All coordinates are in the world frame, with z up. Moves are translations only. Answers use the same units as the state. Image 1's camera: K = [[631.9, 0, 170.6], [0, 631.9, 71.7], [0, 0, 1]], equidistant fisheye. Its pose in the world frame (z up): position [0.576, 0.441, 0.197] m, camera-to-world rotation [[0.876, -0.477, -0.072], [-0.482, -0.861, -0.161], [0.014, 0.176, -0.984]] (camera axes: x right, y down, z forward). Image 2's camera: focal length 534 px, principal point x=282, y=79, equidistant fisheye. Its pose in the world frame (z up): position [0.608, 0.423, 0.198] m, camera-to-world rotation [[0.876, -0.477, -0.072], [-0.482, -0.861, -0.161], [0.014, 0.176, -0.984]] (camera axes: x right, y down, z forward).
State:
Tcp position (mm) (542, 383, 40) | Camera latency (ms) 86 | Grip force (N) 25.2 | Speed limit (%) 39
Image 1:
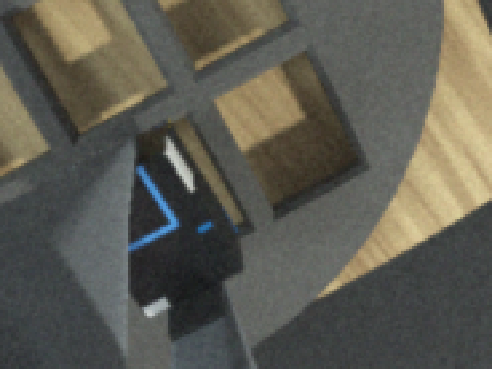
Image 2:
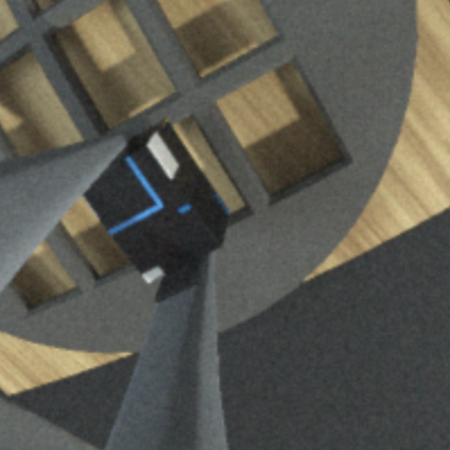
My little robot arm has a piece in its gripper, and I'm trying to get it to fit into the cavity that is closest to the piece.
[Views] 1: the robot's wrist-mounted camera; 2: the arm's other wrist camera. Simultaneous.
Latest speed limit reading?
39%
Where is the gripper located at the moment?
(542, 383, 40)
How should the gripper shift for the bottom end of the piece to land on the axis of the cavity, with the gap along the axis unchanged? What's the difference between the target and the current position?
(1, -6, 0)
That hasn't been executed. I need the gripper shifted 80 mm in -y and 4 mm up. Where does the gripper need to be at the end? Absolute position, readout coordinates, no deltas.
(542, 303, 44)
